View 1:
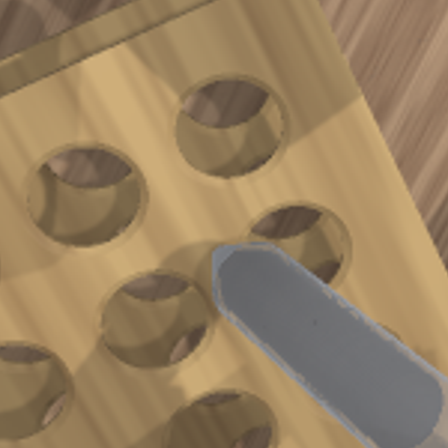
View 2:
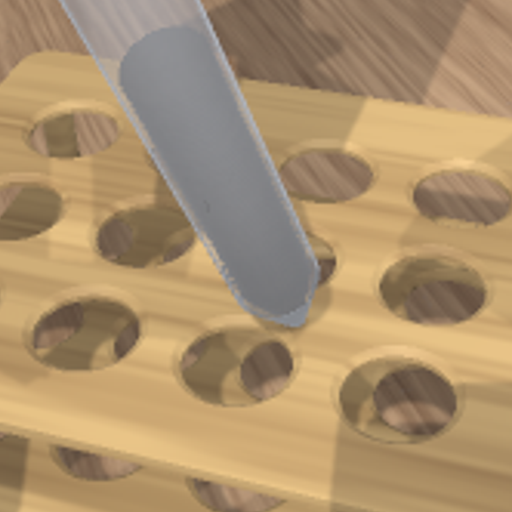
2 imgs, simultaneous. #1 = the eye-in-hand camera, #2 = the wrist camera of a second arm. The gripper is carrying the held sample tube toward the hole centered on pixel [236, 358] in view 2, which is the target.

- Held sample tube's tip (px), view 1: [220, 255]
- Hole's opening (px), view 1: [294, 256]
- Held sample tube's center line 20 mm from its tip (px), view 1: [295, 318]
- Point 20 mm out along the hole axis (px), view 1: [310, 328]
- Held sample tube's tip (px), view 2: [295, 317]
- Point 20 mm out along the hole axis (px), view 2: [227, 219]
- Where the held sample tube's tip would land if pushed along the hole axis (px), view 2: [295, 321]
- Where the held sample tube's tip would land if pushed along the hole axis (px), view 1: [220, 253]
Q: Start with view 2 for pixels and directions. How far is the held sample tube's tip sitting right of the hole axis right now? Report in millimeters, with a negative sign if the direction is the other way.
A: 7
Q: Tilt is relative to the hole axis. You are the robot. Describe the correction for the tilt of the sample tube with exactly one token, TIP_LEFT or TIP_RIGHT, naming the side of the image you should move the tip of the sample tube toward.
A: TIP_LEFT
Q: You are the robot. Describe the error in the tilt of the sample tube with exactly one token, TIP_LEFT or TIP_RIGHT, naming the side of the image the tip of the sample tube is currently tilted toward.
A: TIP_RIGHT
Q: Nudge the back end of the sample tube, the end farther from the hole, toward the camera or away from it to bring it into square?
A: Away from it
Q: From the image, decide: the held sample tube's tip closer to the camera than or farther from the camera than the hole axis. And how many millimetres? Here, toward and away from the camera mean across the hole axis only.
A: 6 mm farther
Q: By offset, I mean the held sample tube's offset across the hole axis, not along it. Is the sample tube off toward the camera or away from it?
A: away
